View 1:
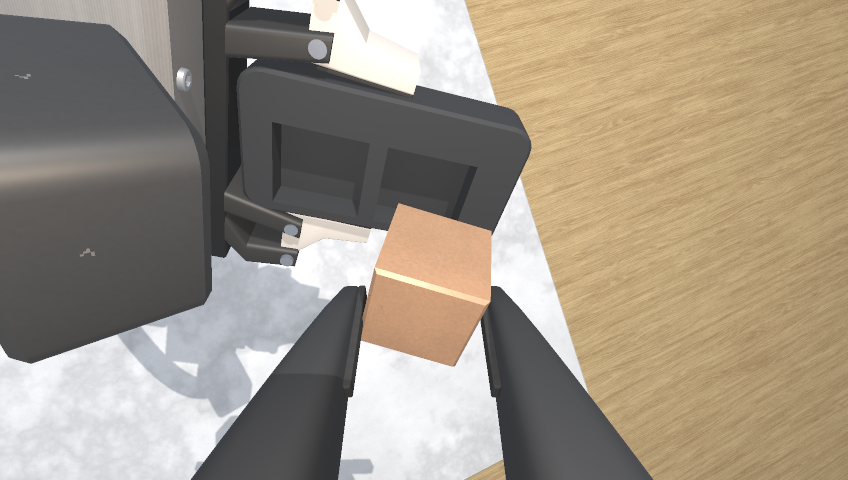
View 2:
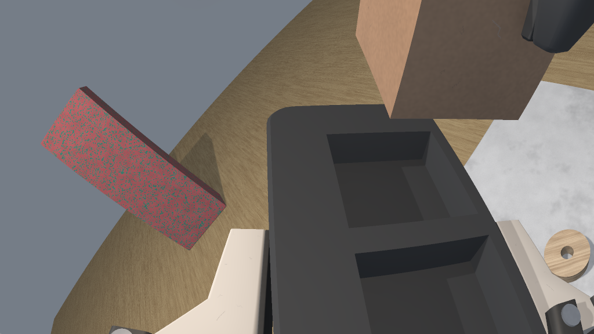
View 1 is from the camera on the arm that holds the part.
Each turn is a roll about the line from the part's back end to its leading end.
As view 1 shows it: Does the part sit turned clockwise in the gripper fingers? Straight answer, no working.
yes

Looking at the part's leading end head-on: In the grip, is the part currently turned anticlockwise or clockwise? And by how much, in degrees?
anticlockwise, 14°
